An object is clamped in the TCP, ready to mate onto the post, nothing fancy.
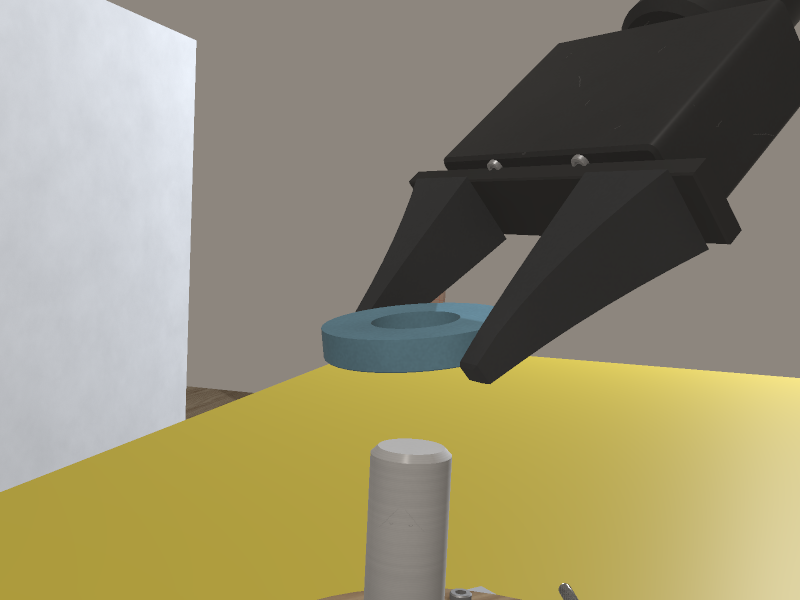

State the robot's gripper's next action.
Tilt the object's back end 7 degrees right and 5 degrees away from the camera, pivoting on its leading end. Move the object 0.6 mm away from the camera. Then guide it straight on.
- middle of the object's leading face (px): (417, 349)
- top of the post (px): (411, 446)
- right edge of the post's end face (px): (445, 448)
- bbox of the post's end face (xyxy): [378, 438, 445, 454]
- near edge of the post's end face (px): (411, 454)
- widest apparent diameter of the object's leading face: 188 px
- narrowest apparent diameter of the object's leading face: 41 px
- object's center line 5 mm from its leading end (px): (416, 330)
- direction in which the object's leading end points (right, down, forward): [0.07, 0.98, 0.16]
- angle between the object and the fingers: 55 degrees
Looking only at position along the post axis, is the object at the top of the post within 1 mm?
no
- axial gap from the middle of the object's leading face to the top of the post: 25.0 mm
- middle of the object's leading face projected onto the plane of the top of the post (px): (413, 447)
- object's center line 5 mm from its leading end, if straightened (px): (418, 330)
